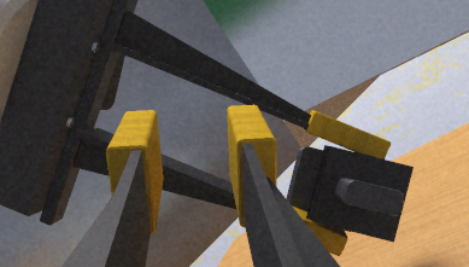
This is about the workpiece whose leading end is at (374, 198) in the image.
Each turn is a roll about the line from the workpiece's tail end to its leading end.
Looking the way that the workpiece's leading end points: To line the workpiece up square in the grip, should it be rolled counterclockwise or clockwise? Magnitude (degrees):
Counterclockwise, 8.1°

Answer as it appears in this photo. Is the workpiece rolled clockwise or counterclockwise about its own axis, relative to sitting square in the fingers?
Counterclockwise

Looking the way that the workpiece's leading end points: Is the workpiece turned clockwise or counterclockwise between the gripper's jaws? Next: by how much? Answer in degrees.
Clockwise, 8.1°
